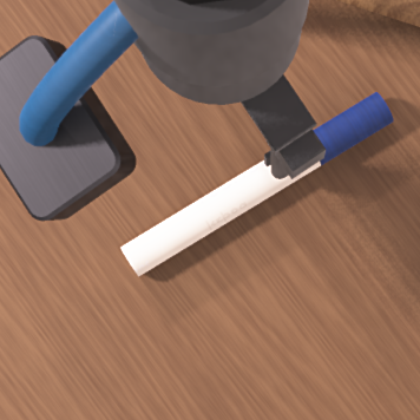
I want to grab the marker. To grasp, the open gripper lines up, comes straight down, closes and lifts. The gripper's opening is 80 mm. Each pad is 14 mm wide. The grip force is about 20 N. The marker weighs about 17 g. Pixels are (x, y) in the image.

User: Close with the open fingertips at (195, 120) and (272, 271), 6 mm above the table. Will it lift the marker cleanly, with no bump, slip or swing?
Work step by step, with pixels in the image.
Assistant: Way in: clear.
The fingers overlap it by 11 mm from their tips.
Width at the pads: 16 mm
Once gripped, the pads press on it head-on.
Weight: about 17 g
Center of mass: (258, 183), 13 mm horizontally from the middle of where it's gripped
The pads can hold that.
Answer: Yes
